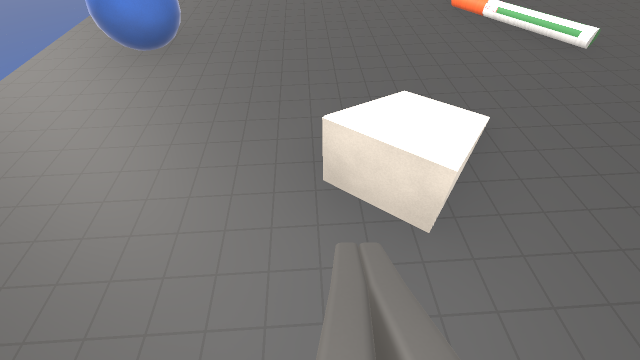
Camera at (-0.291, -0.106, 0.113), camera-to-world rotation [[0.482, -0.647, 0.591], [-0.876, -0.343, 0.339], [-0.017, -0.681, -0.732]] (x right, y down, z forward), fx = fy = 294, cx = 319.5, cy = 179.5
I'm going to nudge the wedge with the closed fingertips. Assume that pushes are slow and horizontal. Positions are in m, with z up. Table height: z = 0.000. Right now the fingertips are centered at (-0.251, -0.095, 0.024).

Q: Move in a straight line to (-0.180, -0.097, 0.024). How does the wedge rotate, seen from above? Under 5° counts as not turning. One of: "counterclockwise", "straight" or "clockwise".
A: counterclockwise
